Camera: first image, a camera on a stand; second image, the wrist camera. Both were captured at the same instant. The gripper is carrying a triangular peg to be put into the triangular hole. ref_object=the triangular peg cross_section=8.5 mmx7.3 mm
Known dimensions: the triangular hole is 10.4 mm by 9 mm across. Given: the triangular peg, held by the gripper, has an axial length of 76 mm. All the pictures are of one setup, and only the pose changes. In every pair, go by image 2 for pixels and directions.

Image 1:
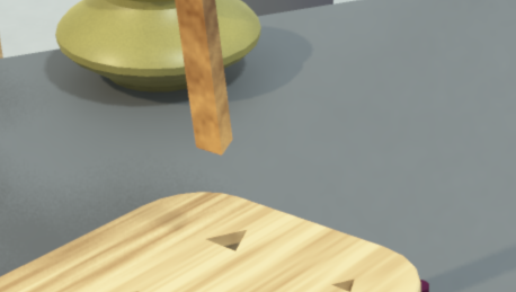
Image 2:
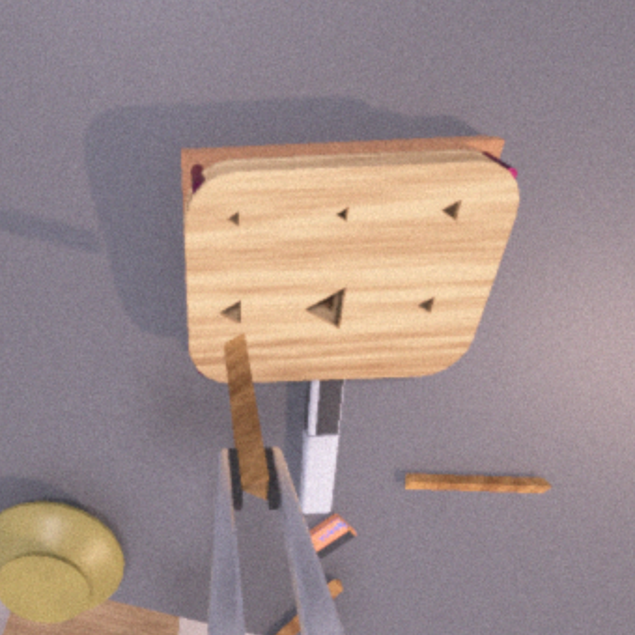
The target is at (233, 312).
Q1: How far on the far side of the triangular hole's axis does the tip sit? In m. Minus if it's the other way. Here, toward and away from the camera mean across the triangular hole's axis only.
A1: 0.000
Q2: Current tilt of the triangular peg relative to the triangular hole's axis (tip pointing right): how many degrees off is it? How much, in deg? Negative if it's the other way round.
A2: 0
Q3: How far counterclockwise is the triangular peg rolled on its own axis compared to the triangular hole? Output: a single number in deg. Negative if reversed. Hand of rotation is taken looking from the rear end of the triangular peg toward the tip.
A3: 0
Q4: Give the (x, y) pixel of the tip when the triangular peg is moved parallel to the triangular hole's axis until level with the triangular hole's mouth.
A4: (233, 312)

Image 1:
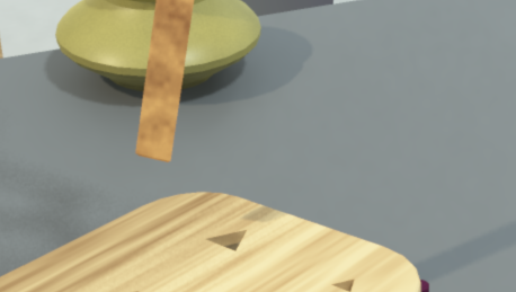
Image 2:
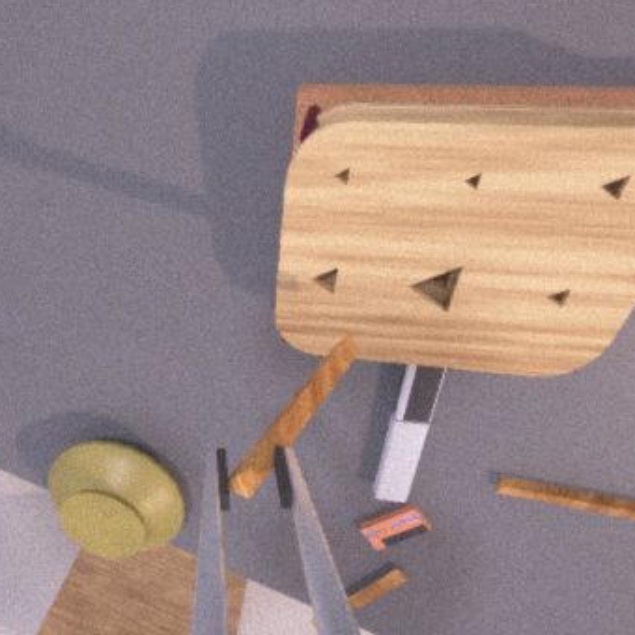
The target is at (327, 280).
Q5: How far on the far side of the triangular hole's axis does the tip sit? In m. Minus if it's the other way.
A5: 0.010
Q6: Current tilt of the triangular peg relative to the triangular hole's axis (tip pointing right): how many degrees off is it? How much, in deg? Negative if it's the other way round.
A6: 20
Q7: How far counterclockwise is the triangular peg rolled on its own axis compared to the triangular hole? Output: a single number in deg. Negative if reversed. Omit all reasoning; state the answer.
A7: 27
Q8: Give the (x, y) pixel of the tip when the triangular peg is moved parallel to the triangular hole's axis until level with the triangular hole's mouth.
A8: (351, 305)

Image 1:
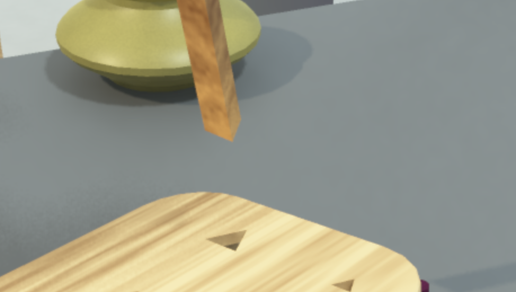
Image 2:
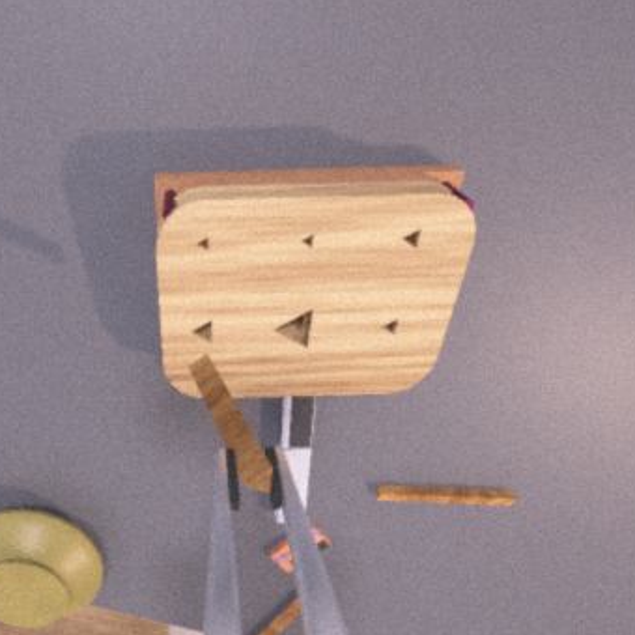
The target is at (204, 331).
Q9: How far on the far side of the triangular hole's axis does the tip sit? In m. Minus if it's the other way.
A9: -0.001
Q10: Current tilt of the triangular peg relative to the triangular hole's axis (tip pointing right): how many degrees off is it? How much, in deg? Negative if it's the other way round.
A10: -11
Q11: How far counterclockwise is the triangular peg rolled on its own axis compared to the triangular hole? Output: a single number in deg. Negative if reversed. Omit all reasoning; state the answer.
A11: 1
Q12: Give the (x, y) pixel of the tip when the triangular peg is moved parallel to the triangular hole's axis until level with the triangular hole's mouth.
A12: (199, 329)
